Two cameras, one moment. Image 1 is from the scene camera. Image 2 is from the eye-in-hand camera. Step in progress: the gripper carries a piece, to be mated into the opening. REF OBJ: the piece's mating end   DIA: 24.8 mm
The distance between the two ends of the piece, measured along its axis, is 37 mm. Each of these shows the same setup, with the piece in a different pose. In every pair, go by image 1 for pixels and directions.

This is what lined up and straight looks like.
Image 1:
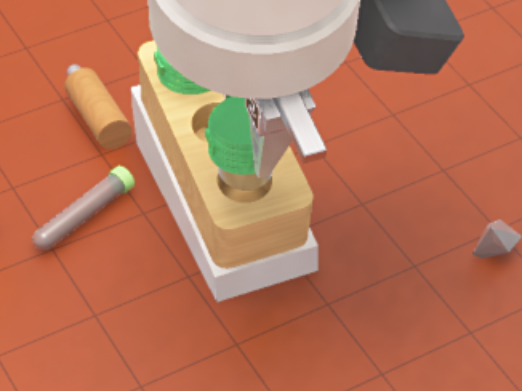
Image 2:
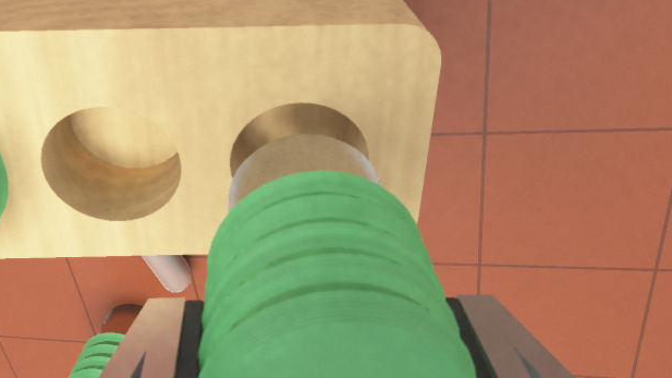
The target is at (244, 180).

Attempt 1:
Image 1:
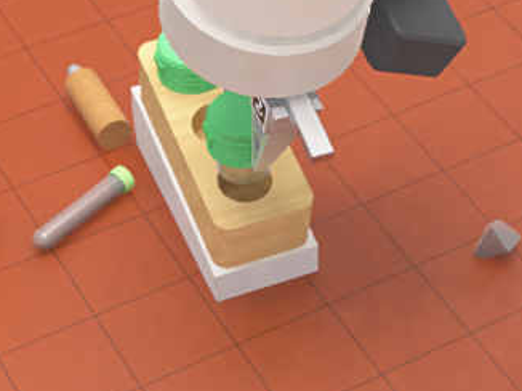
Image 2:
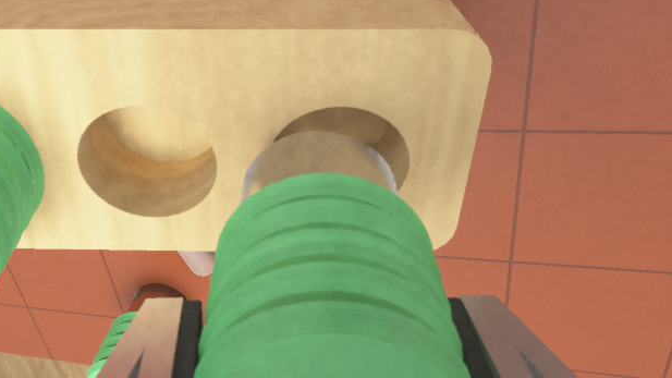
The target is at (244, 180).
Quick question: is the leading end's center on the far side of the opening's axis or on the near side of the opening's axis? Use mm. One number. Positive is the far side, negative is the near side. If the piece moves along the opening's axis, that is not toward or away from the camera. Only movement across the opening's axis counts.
4
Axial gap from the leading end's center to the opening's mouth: 7 mm

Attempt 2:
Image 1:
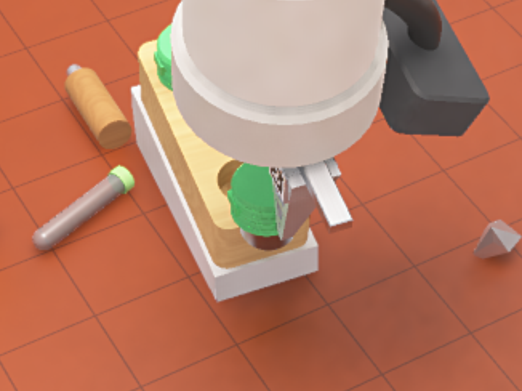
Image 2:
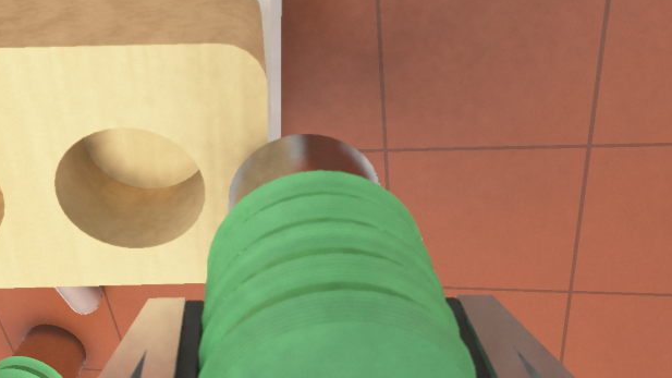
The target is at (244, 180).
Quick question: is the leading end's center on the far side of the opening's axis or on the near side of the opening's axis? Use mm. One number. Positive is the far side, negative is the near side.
-26
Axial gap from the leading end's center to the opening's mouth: 1 mm

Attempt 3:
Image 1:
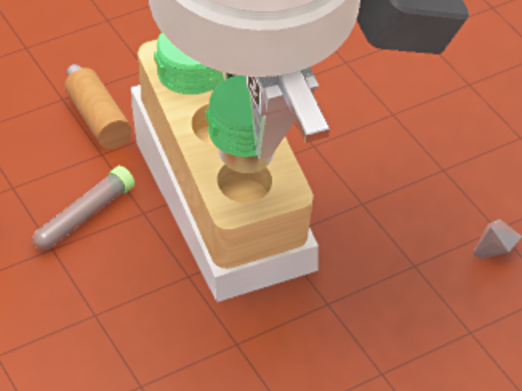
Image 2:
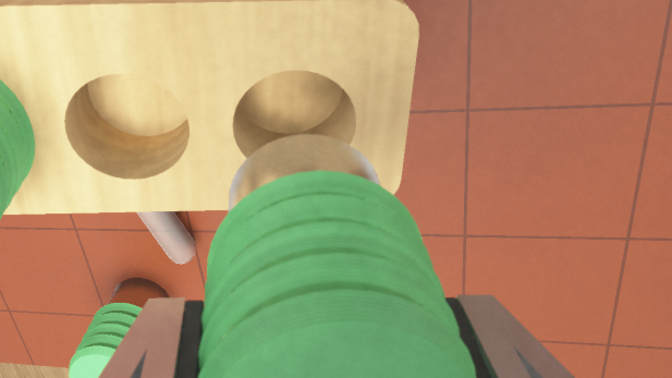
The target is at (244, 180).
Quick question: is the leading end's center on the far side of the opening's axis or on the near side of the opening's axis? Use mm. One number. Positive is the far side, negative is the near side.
0
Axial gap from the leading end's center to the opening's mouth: 21 mm

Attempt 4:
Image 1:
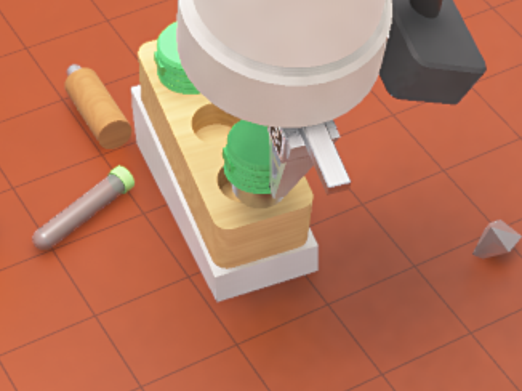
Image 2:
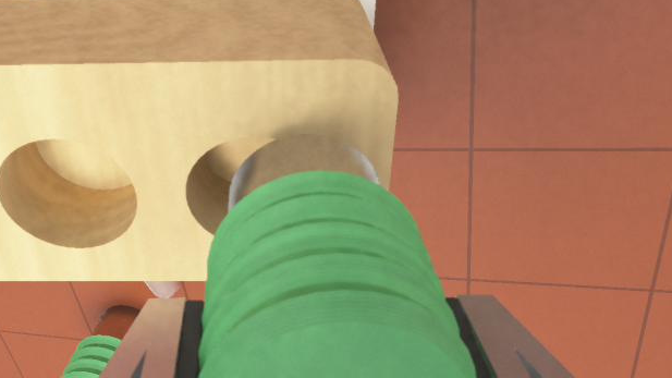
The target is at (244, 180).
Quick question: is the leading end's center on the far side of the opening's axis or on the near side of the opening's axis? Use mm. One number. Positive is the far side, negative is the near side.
-6
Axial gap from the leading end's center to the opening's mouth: 4 mm

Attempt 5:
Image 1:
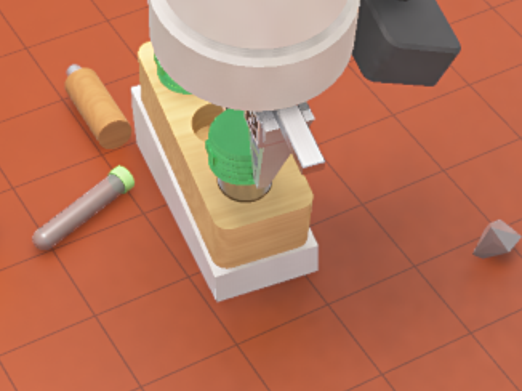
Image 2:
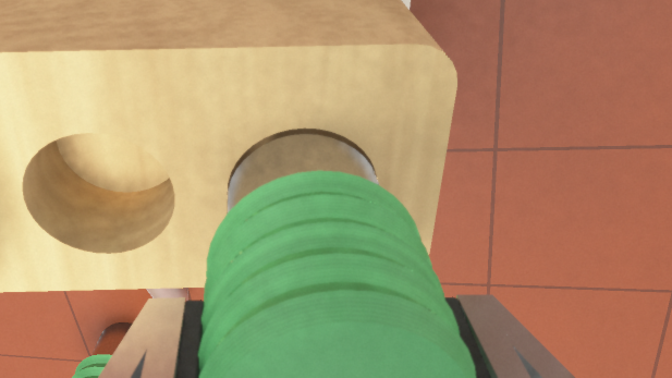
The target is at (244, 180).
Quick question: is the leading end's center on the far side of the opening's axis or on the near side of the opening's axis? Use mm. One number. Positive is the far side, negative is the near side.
0
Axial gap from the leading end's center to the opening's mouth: 1 mm
